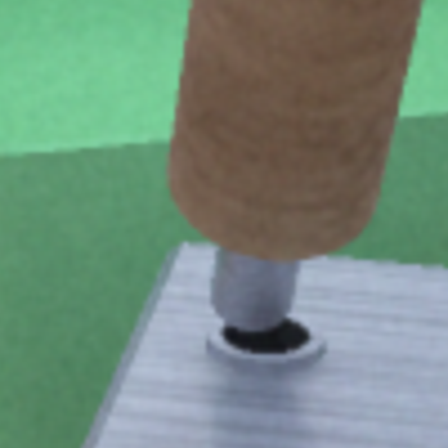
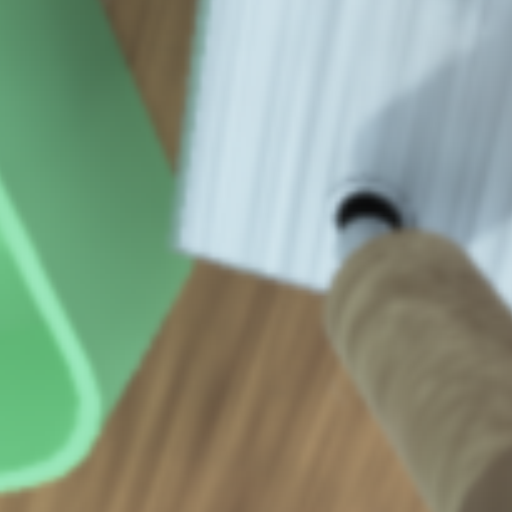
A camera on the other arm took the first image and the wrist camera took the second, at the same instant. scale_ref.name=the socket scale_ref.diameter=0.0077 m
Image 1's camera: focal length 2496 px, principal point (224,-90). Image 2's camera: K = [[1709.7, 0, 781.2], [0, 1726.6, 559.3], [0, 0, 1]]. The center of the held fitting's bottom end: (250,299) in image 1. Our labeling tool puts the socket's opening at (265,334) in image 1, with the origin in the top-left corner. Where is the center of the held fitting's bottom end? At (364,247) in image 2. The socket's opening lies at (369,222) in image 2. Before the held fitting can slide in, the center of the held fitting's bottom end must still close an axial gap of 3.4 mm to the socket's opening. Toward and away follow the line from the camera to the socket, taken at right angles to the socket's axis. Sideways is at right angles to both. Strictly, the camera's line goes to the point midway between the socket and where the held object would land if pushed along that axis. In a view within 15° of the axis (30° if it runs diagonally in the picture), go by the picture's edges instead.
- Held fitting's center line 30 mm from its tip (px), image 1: (293,66)
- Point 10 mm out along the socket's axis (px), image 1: (270,231)
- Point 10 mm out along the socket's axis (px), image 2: (352,261)
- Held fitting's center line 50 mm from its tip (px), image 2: (507,454)
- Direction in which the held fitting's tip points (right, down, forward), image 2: [-0.45, -0.53, 0.72]
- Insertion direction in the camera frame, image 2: [-0.01, -0.60, 0.80]
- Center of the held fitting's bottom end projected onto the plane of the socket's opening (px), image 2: (370,234)
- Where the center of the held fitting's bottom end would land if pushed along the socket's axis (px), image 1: (249,334)

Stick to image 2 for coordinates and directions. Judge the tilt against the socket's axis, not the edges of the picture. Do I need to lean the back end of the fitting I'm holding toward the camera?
No.

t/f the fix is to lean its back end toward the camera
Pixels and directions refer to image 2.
false

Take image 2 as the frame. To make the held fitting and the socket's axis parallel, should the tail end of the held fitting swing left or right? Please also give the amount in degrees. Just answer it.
Left, 23°

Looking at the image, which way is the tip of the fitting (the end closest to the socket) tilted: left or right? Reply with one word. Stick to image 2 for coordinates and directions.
left

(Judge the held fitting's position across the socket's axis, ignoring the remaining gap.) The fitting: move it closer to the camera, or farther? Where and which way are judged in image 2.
Closer
